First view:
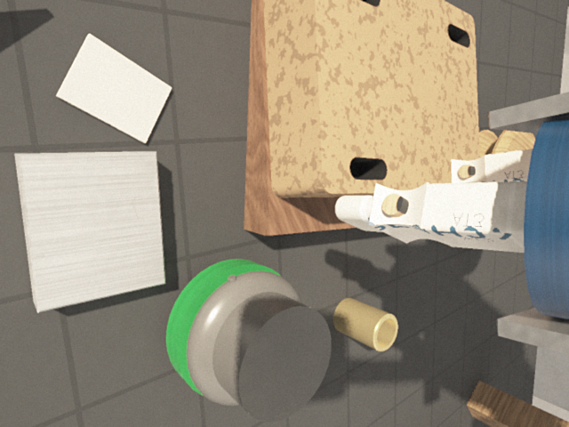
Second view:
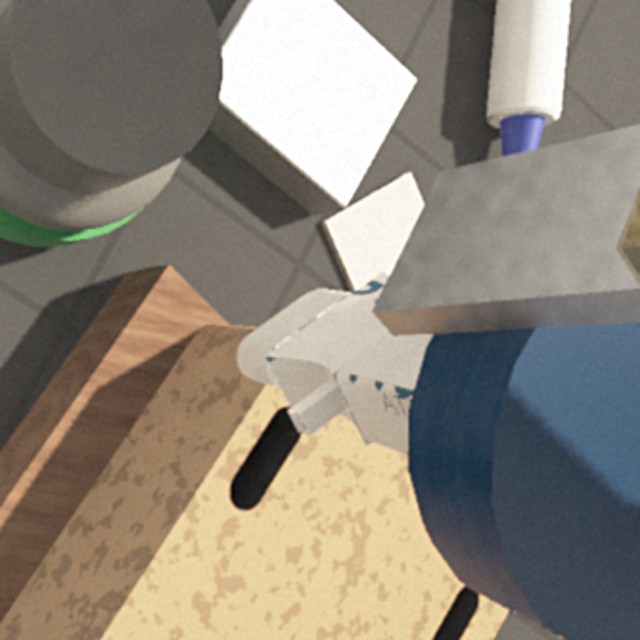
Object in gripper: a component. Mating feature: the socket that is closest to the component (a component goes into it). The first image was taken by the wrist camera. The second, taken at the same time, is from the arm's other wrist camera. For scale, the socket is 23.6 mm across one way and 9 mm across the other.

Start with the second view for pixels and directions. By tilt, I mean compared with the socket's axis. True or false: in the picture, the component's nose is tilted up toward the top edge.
True
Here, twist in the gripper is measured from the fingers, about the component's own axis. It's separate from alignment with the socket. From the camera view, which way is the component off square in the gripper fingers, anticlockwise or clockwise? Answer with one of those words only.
clockwise
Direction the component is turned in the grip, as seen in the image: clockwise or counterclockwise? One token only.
clockwise
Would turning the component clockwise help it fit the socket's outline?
No.
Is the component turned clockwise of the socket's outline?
Yes.
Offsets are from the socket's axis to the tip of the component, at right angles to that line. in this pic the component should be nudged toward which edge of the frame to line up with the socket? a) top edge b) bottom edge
b
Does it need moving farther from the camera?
Yes.
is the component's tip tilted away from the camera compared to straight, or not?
yes
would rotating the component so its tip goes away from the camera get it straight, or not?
no
